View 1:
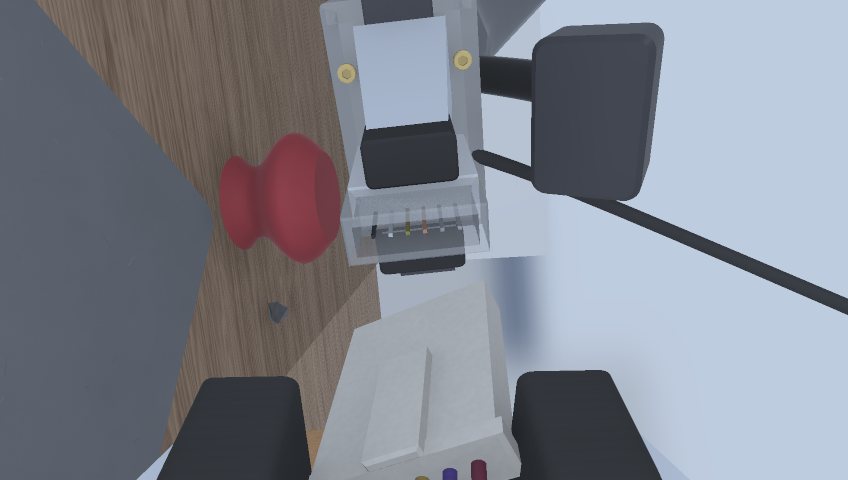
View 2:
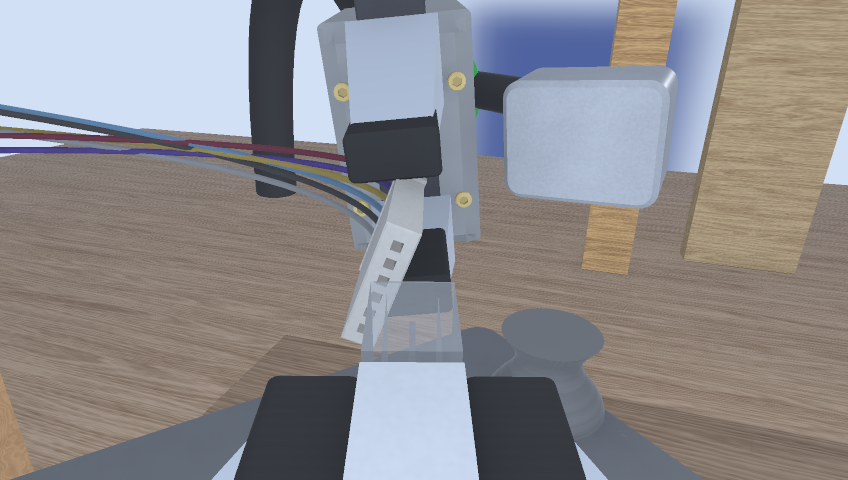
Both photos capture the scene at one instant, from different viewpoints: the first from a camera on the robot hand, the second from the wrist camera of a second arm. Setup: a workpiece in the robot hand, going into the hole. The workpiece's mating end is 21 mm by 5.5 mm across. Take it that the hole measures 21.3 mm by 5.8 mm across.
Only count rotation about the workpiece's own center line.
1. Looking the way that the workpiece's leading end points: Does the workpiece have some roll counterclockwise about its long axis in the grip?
Yes
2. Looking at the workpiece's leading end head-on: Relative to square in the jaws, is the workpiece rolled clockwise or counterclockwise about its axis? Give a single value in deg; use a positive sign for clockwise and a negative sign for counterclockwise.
27
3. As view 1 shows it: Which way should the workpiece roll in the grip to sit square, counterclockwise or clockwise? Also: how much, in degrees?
Clockwise, 27°
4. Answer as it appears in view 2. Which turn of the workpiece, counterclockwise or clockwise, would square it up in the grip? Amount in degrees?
Counterclockwise, 27°
